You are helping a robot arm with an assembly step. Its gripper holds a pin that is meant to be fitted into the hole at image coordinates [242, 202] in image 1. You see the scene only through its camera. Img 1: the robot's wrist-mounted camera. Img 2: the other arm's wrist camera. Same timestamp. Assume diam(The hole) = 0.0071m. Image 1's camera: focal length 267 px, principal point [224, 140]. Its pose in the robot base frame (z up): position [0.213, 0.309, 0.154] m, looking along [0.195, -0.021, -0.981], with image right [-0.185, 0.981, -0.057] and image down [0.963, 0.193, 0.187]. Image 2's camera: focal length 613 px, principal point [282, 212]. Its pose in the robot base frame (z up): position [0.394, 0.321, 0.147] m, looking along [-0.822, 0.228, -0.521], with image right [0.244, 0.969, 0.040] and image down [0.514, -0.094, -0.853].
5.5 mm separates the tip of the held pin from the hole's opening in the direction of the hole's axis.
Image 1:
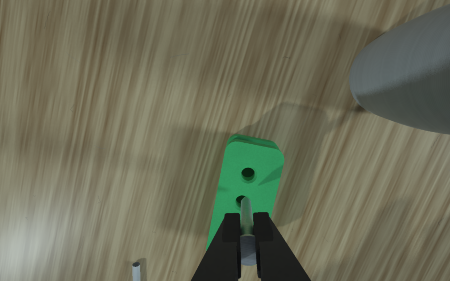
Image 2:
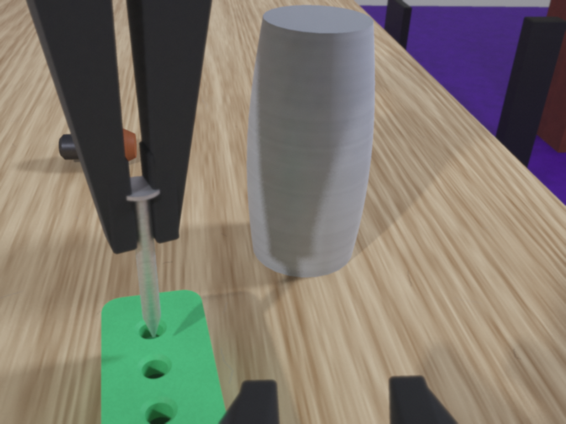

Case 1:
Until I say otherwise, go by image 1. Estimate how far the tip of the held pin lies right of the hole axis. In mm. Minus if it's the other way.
+1.9
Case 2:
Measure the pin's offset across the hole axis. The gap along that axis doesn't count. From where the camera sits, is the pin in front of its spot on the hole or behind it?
in front
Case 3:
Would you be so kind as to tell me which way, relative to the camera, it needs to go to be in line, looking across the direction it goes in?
Away from the camera
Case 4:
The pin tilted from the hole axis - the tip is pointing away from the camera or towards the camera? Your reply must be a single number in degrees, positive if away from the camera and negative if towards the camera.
+1
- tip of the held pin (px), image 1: [245, 196]
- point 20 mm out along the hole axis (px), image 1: [242, 221]
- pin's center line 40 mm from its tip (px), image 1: [247, 239]
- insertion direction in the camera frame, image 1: [0.06, -0.19, 0.98]
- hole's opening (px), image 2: [154, 366]
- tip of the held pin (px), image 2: [153, 336]
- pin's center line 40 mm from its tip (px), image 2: [141, 211]
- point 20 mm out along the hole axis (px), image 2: [149, 310]
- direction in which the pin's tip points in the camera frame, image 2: [-0.03, 0.86, 0.51]
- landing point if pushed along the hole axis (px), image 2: [155, 351]
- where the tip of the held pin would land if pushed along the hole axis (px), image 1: [245, 192]
